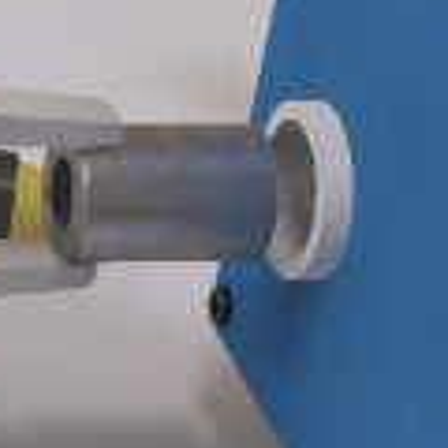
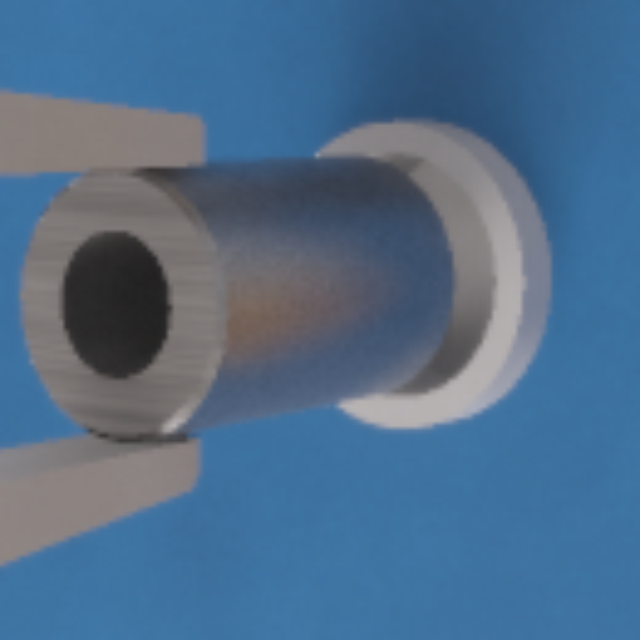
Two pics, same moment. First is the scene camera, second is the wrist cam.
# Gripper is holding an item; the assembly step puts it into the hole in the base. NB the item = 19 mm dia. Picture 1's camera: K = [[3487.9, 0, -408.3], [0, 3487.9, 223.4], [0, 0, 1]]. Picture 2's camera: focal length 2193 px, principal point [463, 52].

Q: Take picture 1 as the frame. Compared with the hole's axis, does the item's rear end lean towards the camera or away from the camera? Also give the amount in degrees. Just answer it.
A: Towards, 0.2°
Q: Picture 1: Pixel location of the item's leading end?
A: [252, 192]
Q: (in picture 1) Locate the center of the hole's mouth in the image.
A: [289, 190]
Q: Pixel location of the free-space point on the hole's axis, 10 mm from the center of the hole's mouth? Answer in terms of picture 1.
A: [220, 190]
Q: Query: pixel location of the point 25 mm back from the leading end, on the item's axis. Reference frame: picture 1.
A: [79, 192]
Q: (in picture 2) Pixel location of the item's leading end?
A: [354, 275]
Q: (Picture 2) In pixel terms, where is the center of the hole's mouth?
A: [393, 274]
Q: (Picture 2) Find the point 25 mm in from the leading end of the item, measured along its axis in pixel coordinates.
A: [139, 301]
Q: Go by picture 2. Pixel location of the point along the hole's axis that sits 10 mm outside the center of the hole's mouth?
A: [318, 284]
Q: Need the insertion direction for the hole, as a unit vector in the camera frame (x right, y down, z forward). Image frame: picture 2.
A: [0.55, 0.01, 0.83]
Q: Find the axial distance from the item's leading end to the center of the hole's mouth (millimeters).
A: 5.2 mm
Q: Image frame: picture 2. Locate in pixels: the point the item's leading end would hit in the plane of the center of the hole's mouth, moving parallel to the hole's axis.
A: [393, 270]
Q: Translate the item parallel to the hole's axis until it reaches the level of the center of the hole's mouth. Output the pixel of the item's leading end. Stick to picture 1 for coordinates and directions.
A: [288, 192]
